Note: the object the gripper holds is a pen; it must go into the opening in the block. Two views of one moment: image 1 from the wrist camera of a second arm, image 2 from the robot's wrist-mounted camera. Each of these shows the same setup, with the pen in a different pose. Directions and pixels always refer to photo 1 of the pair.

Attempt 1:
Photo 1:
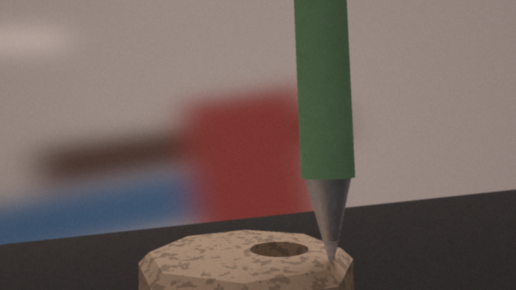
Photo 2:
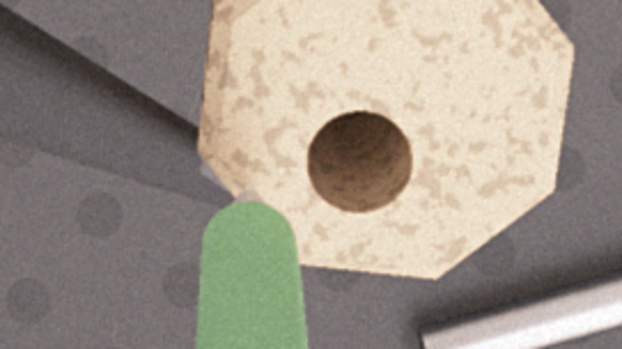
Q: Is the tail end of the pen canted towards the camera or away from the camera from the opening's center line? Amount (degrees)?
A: 0.1 degrees towards
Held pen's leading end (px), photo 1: (331, 260)
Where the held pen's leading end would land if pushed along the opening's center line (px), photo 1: (331, 261)

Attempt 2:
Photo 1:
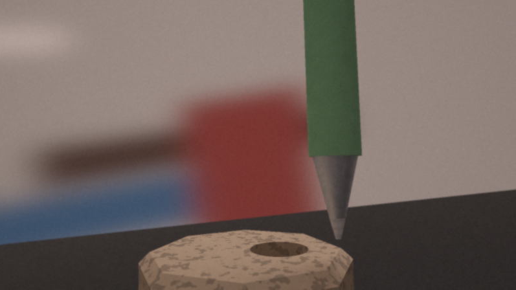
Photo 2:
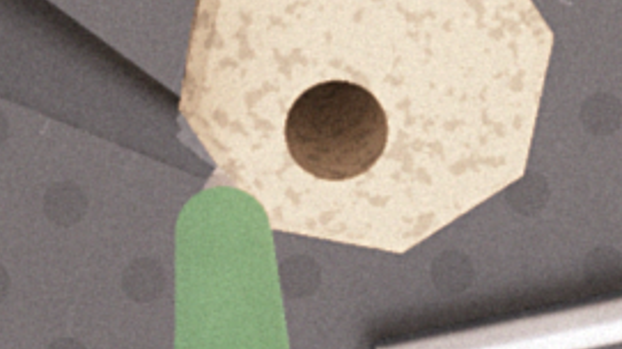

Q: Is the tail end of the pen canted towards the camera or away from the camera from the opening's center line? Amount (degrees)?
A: 3.5 degrees away
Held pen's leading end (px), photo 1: (338, 238)
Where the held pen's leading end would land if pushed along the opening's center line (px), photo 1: (339, 260)

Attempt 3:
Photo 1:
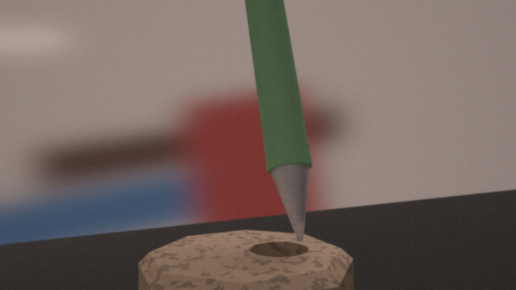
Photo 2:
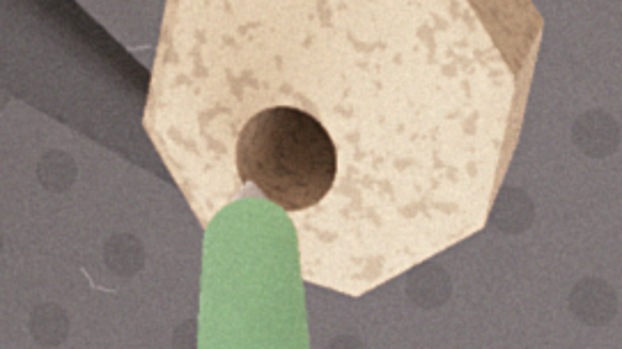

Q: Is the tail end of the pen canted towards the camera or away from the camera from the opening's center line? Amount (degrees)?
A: 16.7 degrees away
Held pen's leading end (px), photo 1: (300, 241)
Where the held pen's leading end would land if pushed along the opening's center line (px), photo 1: (301, 250)

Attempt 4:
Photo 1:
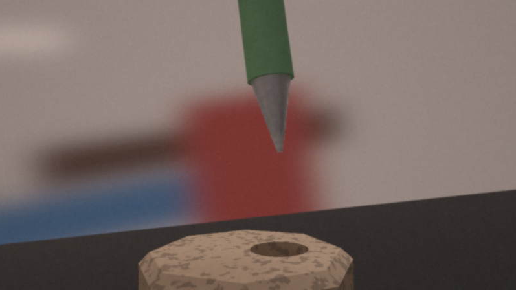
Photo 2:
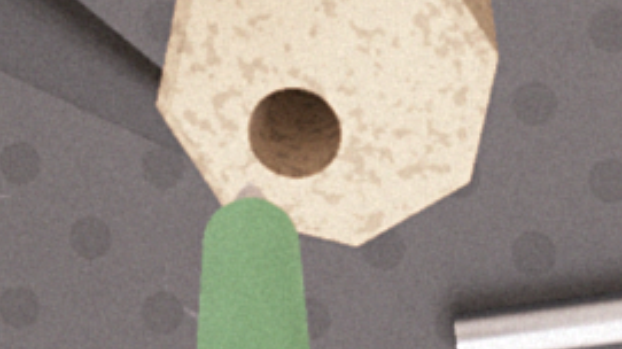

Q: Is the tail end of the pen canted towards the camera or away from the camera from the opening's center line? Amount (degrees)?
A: 6.0 degrees away
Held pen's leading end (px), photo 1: (279, 152)
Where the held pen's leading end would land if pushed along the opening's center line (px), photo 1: (283, 252)

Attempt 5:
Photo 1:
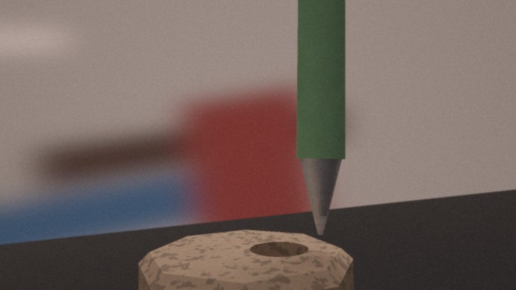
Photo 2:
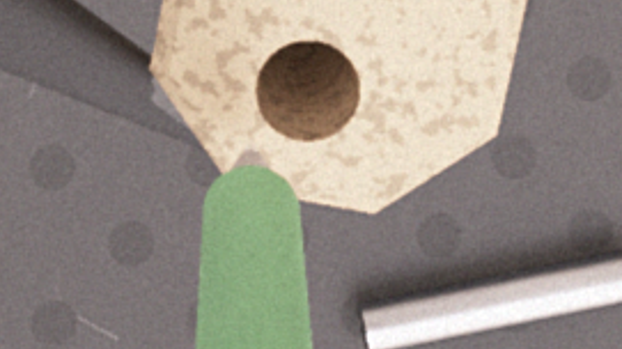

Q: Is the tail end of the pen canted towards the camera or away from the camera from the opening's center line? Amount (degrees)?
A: 2.1 degrees away
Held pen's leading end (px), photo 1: (320, 234)
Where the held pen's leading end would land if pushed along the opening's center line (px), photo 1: (321, 251)
